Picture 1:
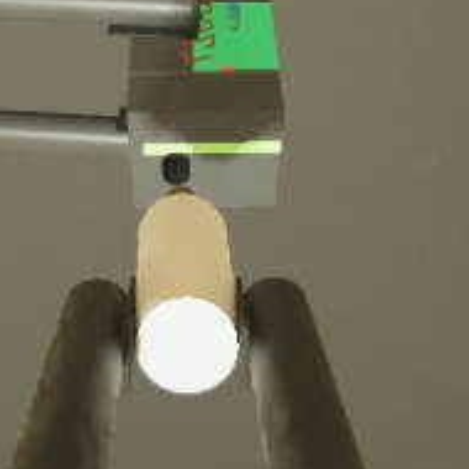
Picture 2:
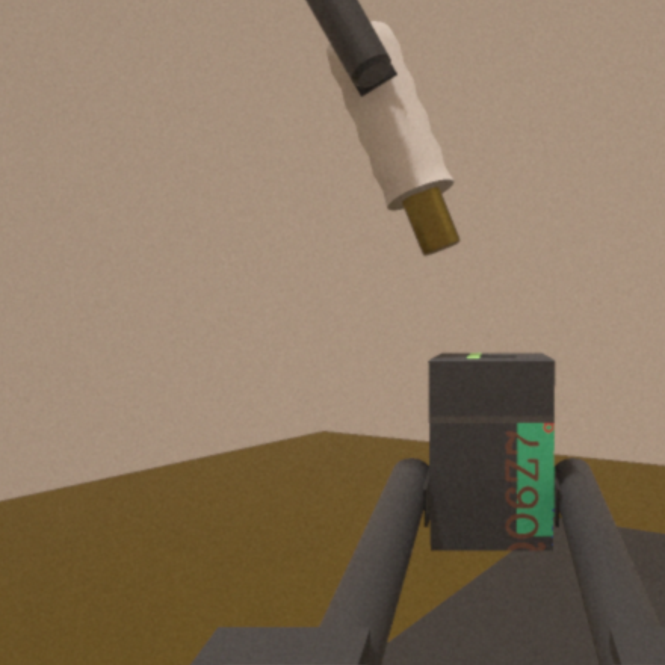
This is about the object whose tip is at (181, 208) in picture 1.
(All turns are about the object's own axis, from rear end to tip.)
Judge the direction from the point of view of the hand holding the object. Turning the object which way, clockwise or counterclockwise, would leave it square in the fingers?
clockwise
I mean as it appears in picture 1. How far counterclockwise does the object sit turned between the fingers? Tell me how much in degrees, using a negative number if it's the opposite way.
6
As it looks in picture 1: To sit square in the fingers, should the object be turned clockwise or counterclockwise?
clockwise
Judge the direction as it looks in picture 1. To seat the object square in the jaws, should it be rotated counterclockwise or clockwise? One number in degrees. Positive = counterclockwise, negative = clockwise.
-6
